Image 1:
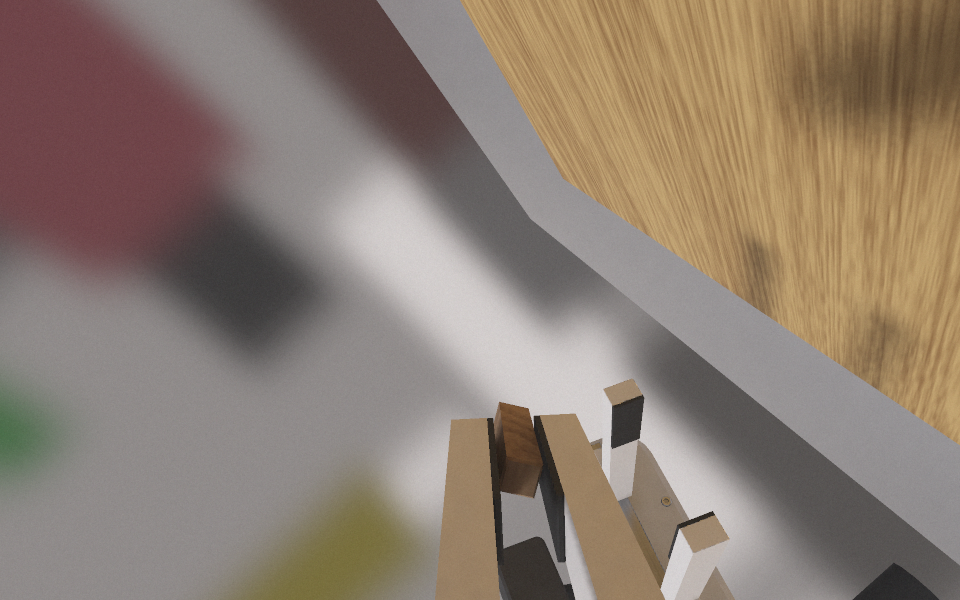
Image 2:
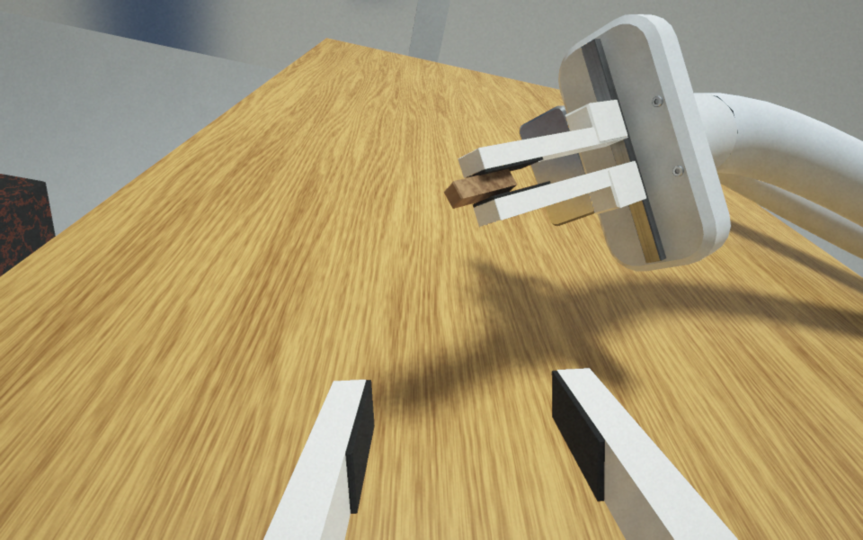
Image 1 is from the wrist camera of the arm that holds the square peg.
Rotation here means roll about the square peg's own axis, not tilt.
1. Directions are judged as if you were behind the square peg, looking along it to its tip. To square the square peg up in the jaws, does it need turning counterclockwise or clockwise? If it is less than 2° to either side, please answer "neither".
Counterclockwise
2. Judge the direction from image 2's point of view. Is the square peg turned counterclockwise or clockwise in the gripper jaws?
Counterclockwise
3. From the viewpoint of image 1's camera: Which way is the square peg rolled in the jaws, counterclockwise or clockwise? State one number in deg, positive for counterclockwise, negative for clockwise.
-16.3
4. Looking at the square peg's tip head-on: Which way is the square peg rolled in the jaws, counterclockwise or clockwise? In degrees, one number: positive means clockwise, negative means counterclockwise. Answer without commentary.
-16.3
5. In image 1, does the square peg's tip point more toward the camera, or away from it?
Away
